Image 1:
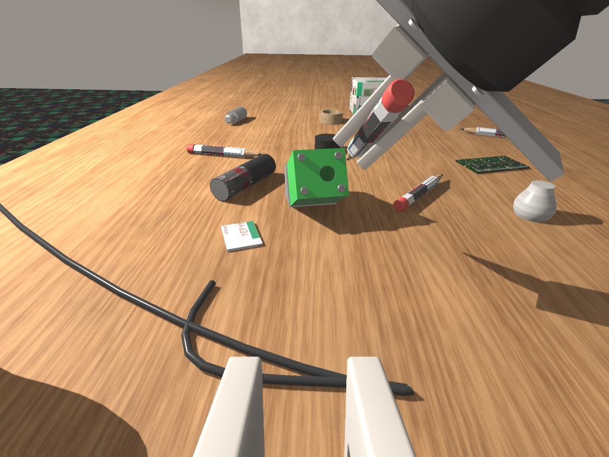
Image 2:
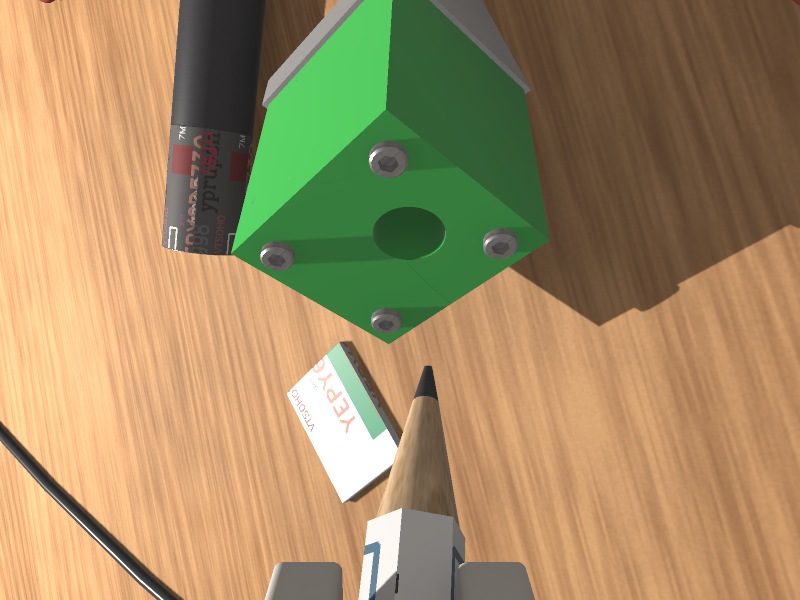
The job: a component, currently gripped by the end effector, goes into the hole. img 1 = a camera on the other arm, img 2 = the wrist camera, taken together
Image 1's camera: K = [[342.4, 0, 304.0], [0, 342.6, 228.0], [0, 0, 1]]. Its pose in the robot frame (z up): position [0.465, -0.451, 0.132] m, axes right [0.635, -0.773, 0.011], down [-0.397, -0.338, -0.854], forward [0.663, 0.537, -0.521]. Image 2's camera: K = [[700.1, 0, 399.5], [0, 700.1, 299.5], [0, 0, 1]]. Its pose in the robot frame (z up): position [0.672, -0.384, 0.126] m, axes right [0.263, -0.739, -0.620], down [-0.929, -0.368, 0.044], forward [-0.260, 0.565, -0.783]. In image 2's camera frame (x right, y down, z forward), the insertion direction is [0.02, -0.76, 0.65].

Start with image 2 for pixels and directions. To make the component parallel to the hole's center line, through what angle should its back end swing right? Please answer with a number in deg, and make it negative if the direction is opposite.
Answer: 4
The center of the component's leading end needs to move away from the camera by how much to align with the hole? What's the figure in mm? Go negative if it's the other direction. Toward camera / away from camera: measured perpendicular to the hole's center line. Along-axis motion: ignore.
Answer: 6.0
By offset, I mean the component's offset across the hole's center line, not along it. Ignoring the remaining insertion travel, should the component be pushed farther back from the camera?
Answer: Yes.
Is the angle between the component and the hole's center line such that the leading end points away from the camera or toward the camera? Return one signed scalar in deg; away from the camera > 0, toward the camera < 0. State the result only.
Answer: 0
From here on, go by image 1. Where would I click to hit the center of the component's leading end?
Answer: [347, 159]
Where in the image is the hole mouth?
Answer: [327, 173]
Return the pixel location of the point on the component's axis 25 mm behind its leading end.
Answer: [357, 146]
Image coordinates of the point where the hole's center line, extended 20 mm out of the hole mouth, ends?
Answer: [334, 167]
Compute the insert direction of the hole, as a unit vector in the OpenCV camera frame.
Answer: [-0.15, 0.05, 0.99]
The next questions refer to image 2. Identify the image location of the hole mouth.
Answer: [409, 234]
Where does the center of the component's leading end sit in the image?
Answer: [428, 367]
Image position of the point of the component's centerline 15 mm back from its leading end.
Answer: [420, 480]
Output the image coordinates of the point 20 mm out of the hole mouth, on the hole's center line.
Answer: [407, 334]
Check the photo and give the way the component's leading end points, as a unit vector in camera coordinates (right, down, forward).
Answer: [0.08, -0.75, 0.65]
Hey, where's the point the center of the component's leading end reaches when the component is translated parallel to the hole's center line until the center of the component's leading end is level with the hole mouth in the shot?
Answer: [427, 205]
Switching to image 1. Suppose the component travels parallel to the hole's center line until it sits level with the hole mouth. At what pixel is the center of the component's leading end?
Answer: [335, 170]
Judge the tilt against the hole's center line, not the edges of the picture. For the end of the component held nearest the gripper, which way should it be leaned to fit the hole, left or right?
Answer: right
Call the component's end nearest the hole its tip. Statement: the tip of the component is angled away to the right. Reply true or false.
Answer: true
